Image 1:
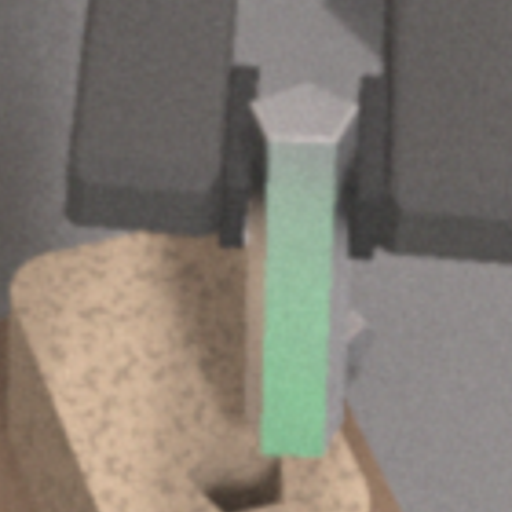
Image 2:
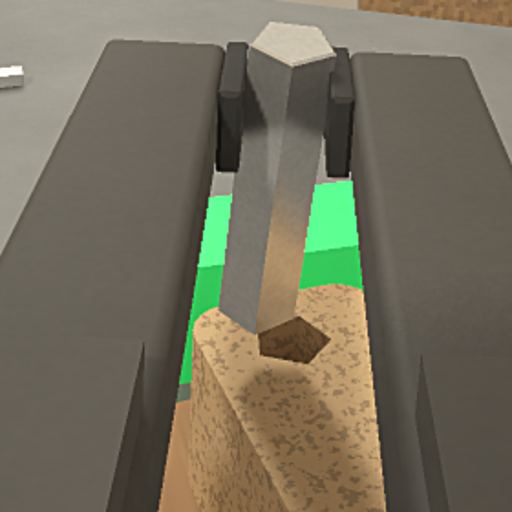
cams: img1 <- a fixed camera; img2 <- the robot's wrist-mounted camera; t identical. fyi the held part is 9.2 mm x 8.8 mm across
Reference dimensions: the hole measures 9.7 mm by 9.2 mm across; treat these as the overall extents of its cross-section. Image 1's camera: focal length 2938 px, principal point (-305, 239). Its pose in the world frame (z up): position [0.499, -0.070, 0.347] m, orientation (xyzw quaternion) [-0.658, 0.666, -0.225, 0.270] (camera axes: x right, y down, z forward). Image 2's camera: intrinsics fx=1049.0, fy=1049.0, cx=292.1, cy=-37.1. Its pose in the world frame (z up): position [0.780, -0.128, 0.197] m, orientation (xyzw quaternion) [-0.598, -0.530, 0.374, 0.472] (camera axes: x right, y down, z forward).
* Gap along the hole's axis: 6 mm
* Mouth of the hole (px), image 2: (291, 339)
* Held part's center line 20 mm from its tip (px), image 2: (274, 174)
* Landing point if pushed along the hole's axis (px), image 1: (288, 465)
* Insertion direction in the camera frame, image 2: [-0.05, 0.96, 0.28]
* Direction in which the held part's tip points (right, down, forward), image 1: [0.10, 0.78, 0.62]
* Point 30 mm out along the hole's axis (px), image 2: (304, 119)

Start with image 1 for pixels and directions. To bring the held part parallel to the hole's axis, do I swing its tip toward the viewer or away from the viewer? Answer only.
Away

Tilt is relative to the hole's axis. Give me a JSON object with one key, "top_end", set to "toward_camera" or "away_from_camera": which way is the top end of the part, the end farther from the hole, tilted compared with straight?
{"top_end": "away_from_camera"}
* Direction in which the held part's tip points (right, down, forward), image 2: [-0.12, 0.90, 0.43]

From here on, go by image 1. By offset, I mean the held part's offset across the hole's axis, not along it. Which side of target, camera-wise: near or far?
Far.

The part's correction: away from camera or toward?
Toward the camera.
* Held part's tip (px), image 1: (293, 429)
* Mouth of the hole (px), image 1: (239, 476)

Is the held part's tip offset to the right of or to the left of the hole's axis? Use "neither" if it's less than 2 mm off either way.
Right

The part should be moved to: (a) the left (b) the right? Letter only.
a
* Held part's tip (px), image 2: (256, 307)

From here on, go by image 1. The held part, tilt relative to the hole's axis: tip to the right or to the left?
Right

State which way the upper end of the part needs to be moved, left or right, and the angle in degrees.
Right, 5 degrees
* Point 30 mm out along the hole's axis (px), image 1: (264, 275)
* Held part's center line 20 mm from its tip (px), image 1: (298, 268)
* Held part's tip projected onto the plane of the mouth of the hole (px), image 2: (254, 347)

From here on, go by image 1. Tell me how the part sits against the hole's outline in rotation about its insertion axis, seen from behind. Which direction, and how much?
Clockwise, 24 degrees

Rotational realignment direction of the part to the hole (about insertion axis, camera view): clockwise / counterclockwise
counterclockwise

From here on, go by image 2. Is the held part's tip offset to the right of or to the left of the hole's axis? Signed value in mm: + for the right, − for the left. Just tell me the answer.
-5

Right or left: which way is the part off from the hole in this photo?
It's off to the left.
